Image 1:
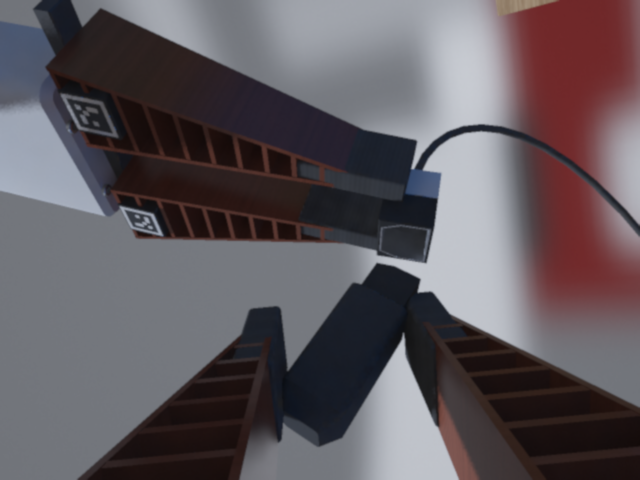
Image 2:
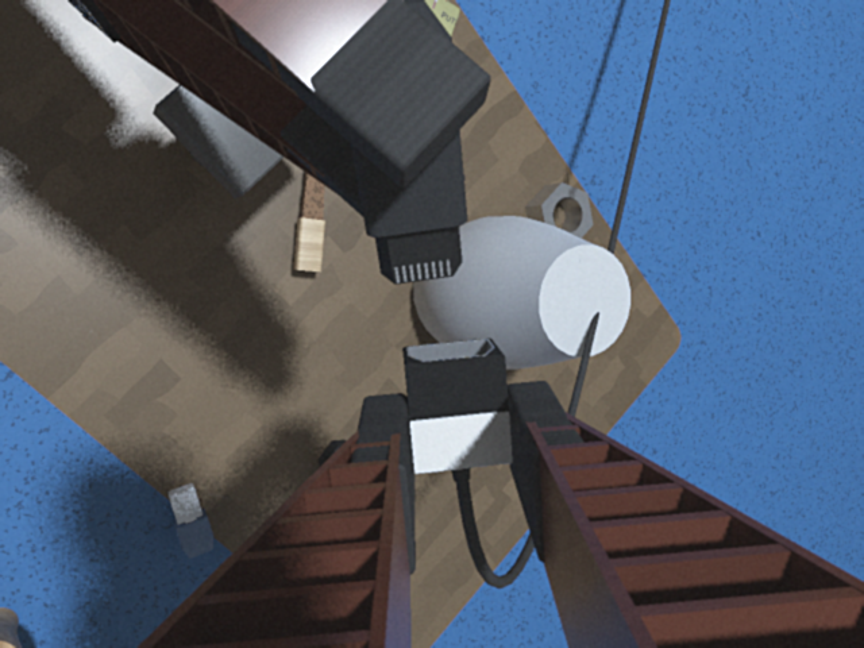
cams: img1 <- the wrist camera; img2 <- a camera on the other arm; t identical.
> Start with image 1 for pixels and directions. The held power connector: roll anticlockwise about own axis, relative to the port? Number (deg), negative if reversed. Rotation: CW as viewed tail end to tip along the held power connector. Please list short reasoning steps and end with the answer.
Across its tip, its midline runs from (375, 273) to (417, 294)
Matched to the port, that would run from (375, 273) to (417, 294)
So it's rolled about 0°
Answer: 0
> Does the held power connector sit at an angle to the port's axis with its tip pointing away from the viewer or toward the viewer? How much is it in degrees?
away, 3 deg
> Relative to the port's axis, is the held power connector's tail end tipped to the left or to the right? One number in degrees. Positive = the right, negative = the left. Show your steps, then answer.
Tip at (396, 283)
50 mm back along its center line: (303, 423)
If it were straight, that would be at (367, 454)
The difference has a component of 68.5 px to the left
At about 3.99 px/mm, that's 68.5 / 3.99 = 17.2 mm
Its tail end leans asin(17.2 / 50) = 20° that way, so its tip points to the right
Answer: -20
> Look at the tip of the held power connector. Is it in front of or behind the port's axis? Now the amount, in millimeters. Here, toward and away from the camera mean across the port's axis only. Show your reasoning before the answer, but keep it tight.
Image 1: tip at (396, 283), port at (403, 242)
Image 2: tip at (421, 266), port at (450, 350)
Let g be the gap along the axis, d the offset away from image 1's camera, and s the offset to the right in image 1
s ≈ -0.1 mm
In image 1 it looks 12.6 mm out along the axis: 0.81 g + 0.58 d = 12.6
In image 2 it looks -4.8 mm across the axis (right is positive): 1.0 d - 0.06 s = -4.8
Solving: g = 19.0 mm, d = -4.8 mm
Answer: in front, 4.8 mm
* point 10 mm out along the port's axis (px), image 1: (399, 267)
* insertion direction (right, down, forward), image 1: [0.23, -0.80, 0.55]
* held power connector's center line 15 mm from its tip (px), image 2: (412, 199)
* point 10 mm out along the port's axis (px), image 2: (447, 305)
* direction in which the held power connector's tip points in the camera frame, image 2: [0.11, 0.85, 0.51]
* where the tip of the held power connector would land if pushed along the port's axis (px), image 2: (429, 352)
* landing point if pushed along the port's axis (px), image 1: (404, 234)
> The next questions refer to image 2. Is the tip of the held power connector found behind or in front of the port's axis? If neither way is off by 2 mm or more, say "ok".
ok
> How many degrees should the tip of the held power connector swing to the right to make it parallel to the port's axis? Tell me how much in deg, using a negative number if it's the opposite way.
-2
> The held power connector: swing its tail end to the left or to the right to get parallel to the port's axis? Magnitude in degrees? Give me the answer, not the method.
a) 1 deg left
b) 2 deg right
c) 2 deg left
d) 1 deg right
b
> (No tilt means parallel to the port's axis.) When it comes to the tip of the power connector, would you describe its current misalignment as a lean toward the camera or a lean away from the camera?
Away
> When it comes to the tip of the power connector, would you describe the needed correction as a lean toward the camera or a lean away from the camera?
Toward
